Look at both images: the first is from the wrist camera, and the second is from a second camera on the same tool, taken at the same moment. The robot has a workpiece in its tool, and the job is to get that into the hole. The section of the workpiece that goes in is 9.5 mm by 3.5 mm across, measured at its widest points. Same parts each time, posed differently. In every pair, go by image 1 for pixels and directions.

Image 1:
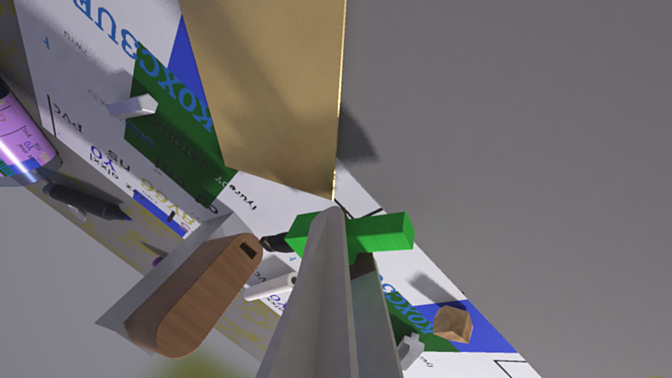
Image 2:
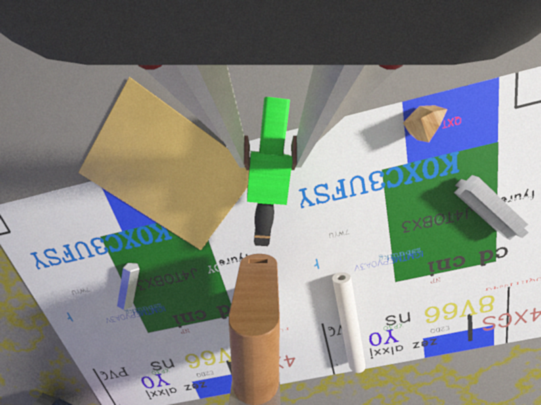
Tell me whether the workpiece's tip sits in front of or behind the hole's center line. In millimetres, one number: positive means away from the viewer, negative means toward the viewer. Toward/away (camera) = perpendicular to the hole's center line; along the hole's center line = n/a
4.5

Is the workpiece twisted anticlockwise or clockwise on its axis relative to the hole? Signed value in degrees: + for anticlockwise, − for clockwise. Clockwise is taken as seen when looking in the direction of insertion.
5.2

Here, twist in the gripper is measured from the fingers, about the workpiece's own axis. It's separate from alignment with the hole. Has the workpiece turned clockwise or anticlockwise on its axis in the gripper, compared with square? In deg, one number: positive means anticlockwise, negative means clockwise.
5.4
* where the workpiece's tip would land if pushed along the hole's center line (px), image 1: (255, 245)

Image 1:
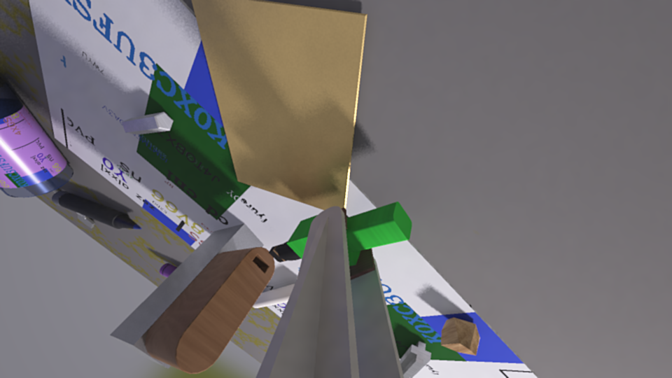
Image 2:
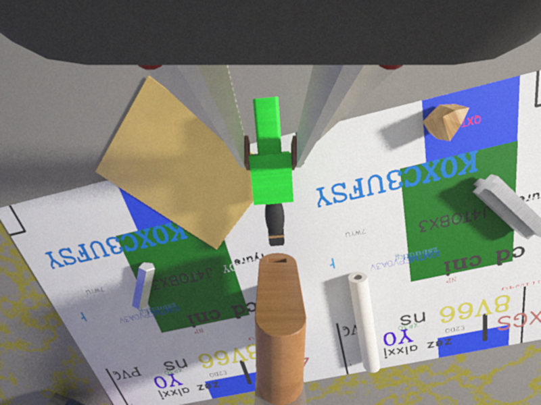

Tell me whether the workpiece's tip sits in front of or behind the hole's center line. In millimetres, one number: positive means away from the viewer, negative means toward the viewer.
3.8

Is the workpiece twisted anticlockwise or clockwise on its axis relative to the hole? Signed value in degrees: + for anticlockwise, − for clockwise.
0.8

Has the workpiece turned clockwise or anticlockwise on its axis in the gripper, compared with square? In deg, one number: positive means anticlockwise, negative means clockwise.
0.6
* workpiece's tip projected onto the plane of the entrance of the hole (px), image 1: (266, 256)

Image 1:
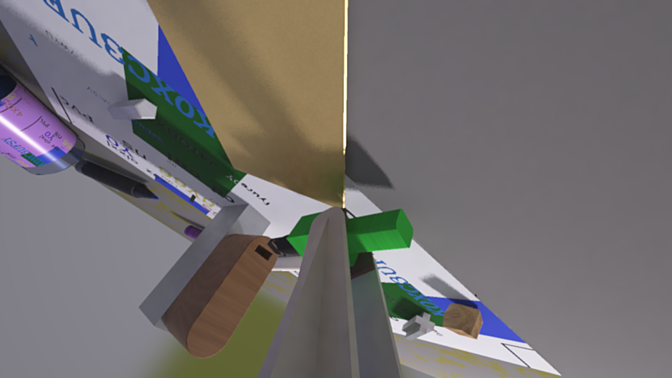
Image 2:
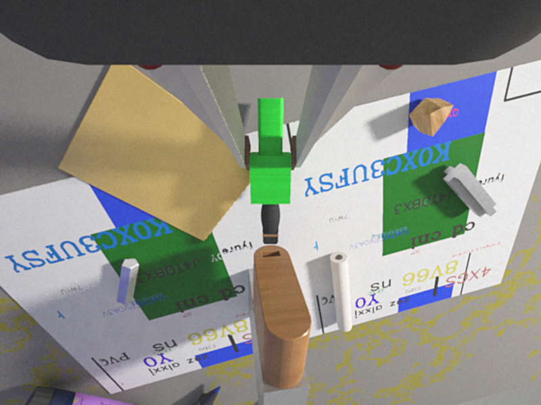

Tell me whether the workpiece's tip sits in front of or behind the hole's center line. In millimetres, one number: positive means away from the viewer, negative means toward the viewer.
2.0

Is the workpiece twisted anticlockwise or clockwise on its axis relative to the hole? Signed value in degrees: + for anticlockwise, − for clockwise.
-9.3

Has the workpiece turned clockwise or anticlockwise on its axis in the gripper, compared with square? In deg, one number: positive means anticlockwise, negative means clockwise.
0.0
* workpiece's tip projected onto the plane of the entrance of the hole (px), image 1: (267, 246)

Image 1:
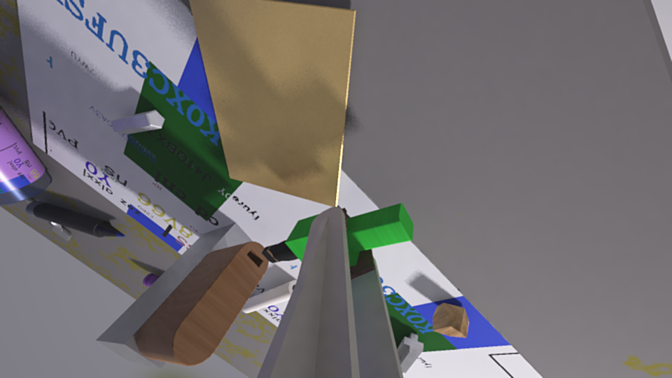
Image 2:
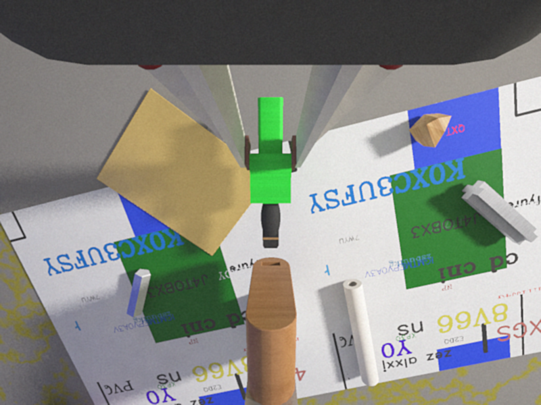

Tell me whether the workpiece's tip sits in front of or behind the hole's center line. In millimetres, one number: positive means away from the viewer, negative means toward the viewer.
-0.2

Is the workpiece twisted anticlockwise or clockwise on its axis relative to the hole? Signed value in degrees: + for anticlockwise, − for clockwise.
0.3

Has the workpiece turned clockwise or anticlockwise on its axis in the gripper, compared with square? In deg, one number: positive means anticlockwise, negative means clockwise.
0.0
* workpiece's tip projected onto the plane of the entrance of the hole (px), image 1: (255, 258)

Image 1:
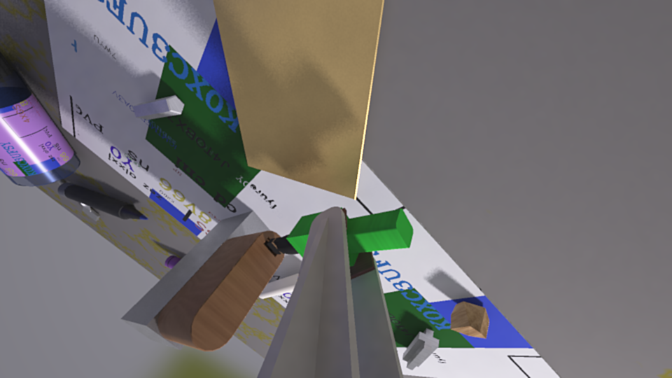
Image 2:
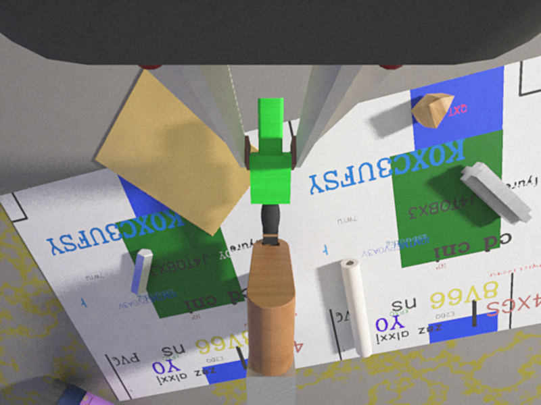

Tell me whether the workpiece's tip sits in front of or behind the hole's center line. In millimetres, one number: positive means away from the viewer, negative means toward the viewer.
0.0

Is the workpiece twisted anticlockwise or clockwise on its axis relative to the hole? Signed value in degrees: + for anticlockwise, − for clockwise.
0.0

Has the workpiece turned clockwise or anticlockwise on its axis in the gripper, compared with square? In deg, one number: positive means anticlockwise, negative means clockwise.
0.0
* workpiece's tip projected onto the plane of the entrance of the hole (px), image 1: (272, 247)

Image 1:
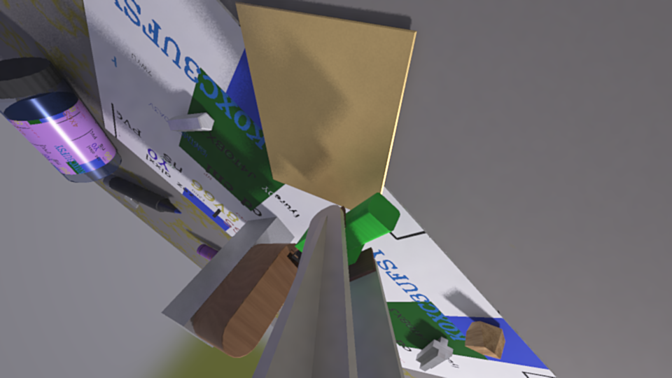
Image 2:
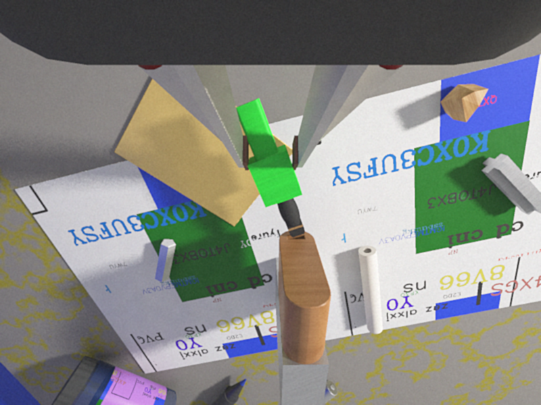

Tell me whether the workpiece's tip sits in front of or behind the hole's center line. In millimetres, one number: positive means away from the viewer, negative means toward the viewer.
1.5

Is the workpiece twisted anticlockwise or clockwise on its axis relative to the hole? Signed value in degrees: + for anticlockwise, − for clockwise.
-1.2

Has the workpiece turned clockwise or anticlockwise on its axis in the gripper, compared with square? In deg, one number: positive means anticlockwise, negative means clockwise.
-0.1
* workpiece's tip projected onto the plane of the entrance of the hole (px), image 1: (296, 259)
